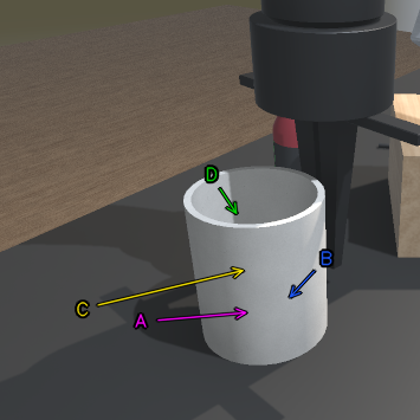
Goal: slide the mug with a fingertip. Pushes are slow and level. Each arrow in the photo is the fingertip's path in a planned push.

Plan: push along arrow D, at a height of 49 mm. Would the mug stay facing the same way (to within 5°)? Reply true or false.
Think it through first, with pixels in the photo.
The push goes from (220, 188) to (236, 213).
In the photo, it goes mostly down.
The center of mass is at (258, 265). Projected to the push's height, it's at (256, 243).
The push's line passes through the center of mass.
Pushing down, through the center of mass, slides it with almost no turn.
Answer: true
